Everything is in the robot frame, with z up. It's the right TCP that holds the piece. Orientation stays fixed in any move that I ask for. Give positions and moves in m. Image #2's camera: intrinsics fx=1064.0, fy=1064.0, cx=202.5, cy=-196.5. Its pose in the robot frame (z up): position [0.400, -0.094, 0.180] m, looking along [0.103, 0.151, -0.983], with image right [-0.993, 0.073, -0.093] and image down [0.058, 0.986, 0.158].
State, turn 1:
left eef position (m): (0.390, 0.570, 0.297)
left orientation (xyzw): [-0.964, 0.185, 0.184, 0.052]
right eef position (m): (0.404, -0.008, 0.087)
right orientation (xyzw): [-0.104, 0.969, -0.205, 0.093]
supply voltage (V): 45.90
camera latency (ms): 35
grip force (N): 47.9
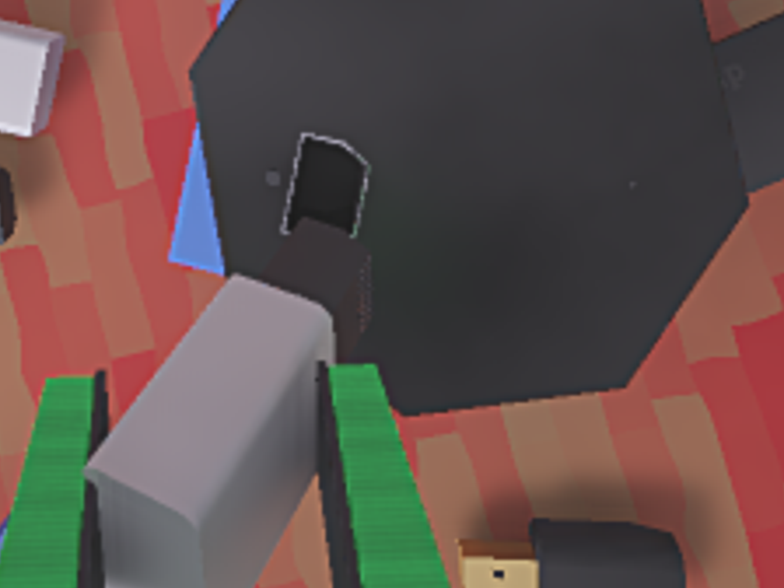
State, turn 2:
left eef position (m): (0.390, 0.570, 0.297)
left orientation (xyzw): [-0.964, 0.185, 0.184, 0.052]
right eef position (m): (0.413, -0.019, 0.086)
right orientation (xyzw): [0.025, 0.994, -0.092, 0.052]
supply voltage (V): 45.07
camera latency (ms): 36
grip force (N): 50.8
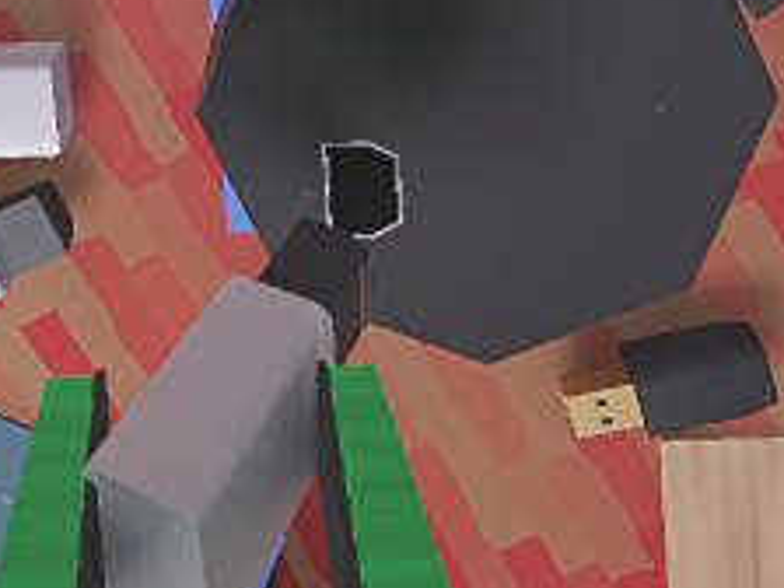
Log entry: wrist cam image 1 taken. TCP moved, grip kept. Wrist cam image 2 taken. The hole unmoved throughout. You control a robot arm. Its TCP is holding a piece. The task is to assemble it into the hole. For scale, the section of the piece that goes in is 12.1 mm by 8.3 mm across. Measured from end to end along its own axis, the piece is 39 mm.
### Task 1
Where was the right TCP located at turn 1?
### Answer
(0.404, -0.008, 0.087)
